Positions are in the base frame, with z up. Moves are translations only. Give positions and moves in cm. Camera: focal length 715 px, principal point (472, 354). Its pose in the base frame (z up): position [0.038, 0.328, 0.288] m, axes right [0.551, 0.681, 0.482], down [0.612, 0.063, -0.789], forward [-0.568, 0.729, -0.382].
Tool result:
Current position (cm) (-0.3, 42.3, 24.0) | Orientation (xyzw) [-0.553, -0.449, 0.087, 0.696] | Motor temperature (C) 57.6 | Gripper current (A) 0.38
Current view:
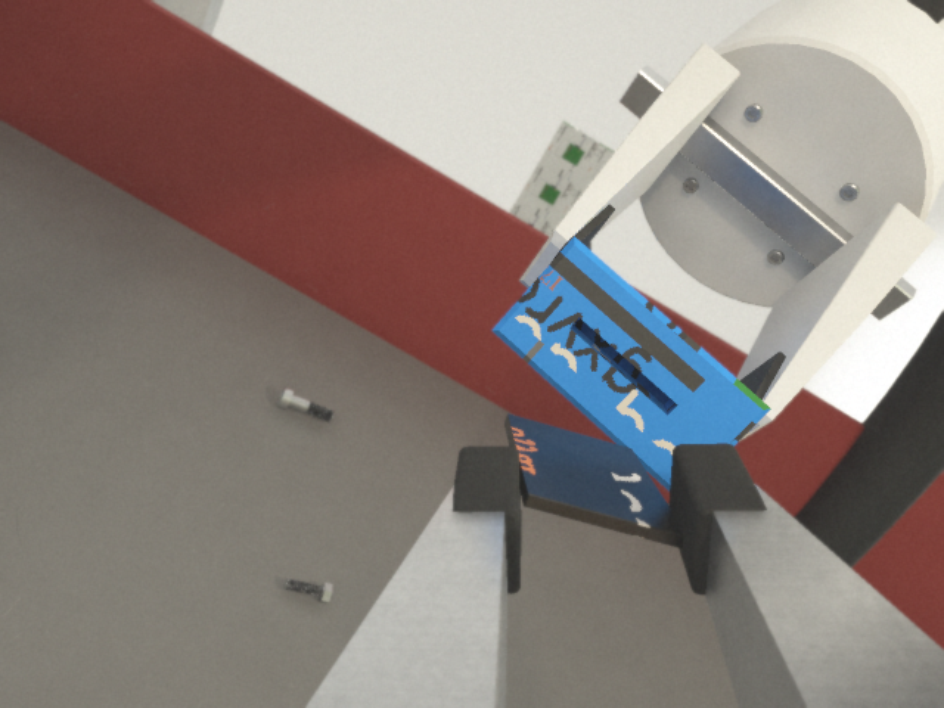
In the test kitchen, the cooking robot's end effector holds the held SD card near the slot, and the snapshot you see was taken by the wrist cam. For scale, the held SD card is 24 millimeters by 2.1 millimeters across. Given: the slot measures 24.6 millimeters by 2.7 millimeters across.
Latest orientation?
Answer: [-0.553, -0.449, 0.087, 0.696]
